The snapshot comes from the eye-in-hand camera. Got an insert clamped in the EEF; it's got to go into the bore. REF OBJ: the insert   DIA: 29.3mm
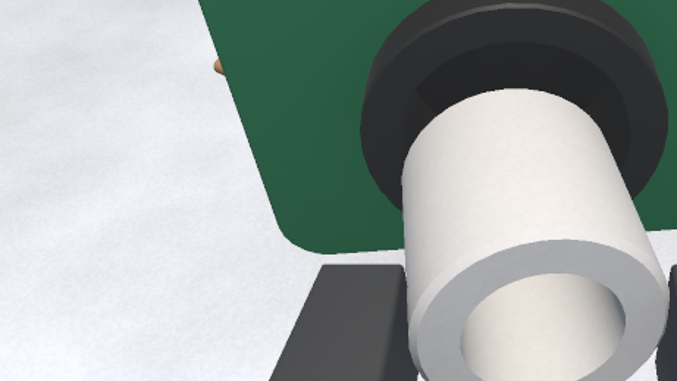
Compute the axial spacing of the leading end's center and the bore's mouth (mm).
3.3 mm

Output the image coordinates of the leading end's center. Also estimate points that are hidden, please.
[508, 181]

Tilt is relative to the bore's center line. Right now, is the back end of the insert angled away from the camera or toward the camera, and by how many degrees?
Toward the camera, 4 degrees

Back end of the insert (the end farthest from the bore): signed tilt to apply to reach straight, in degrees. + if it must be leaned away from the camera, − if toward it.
4°

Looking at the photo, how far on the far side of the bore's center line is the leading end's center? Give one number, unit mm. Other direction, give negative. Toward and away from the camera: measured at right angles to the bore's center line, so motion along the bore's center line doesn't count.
4.0

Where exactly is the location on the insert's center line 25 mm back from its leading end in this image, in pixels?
[538, 310]

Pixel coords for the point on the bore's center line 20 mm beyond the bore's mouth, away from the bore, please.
[524, 247]

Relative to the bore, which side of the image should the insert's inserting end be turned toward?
Right

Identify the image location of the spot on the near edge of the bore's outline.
[509, 42]

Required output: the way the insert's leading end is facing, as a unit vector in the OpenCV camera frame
[-0.17, -0.58, 0.80]

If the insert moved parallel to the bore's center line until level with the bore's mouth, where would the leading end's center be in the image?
[507, 166]

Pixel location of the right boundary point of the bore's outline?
[631, 135]

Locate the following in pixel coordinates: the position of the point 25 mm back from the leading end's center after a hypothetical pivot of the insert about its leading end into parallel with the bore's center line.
[517, 324]

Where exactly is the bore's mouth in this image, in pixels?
[516, 143]

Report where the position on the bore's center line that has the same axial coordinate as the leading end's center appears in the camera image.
[517, 158]
